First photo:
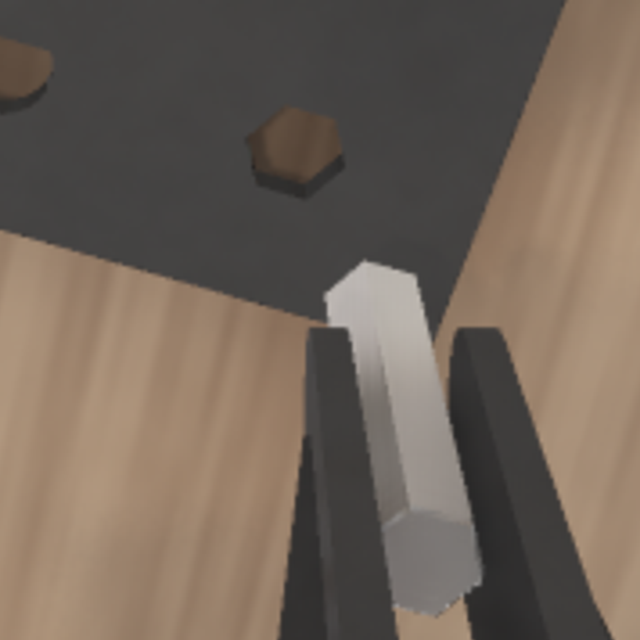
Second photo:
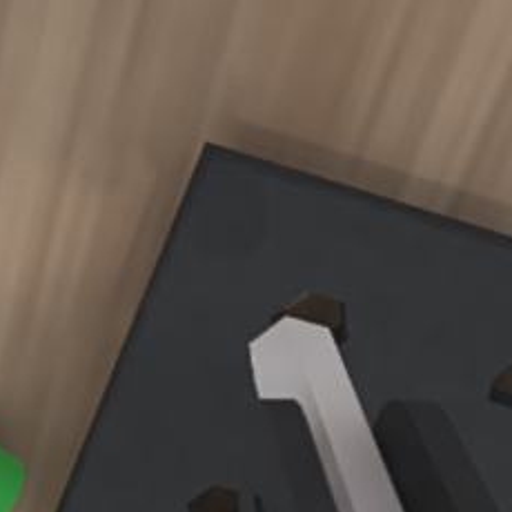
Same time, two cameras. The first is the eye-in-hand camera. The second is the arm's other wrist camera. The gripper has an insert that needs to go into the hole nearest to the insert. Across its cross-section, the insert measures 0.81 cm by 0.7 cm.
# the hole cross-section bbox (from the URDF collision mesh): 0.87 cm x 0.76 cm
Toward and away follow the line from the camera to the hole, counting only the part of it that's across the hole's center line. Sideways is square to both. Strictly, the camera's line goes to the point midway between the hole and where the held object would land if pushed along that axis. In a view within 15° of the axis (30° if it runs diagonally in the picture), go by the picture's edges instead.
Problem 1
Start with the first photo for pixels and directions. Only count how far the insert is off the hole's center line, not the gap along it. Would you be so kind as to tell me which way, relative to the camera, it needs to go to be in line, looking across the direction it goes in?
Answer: Toward the camera
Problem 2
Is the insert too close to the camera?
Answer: No.
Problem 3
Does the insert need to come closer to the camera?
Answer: Yes.
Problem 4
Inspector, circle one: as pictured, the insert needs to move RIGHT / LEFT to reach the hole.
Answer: Left
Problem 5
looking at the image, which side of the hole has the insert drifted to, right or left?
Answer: right
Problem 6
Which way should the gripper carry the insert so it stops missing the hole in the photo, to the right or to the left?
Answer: It should carry it to the left.
